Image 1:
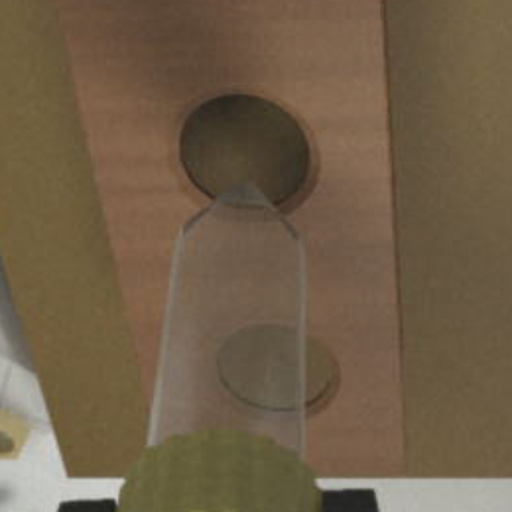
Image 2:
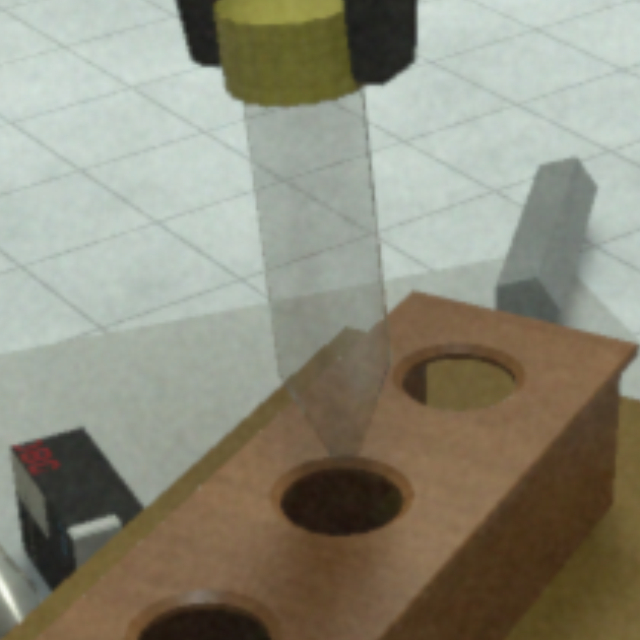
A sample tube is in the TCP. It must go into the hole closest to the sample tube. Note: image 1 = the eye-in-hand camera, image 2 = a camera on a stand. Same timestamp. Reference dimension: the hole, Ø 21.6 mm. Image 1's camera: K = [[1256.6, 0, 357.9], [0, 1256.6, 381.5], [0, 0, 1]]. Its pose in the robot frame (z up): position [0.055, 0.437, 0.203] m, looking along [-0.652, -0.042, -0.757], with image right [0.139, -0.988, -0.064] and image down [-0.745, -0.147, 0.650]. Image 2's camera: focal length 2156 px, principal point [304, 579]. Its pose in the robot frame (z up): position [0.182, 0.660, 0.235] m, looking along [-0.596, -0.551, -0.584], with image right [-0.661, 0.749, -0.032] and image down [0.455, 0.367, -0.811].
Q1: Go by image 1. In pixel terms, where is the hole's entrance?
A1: [243, 158]
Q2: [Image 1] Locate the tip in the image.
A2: [243, 193]
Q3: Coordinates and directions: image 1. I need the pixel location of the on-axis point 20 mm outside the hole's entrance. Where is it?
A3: [225, 226]
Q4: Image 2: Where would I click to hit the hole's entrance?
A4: [341, 495]
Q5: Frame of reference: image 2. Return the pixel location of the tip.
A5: [345, 455]
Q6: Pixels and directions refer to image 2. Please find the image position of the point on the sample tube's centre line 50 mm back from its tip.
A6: [314, 186]
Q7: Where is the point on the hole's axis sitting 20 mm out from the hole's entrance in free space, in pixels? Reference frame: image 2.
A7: [339, 396]
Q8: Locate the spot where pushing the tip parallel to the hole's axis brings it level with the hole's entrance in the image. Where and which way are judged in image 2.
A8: [346, 486]
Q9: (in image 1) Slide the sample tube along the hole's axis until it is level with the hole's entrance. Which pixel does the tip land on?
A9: [249, 172]
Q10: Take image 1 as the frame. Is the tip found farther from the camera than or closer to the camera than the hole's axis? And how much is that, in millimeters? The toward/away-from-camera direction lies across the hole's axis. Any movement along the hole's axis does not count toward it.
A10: Farther, 2 mm
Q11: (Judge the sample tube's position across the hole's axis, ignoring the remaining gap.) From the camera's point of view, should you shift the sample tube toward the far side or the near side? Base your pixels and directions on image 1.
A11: The near side
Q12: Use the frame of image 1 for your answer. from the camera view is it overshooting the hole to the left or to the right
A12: to the right
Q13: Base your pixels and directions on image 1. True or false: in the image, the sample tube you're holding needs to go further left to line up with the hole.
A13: True
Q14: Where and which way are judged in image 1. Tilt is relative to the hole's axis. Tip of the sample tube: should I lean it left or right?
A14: Right.
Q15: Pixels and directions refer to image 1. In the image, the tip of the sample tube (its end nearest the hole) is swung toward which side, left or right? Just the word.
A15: left
